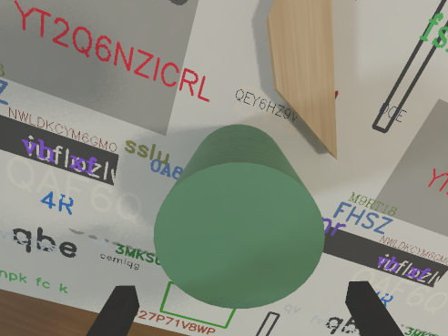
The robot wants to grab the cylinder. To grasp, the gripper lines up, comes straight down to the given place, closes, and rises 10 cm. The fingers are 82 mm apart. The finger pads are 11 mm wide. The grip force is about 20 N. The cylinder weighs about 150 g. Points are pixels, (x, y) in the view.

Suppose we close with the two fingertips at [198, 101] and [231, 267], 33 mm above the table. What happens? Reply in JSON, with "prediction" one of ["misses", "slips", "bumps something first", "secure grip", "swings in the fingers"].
{"prediction": "secure grip"}
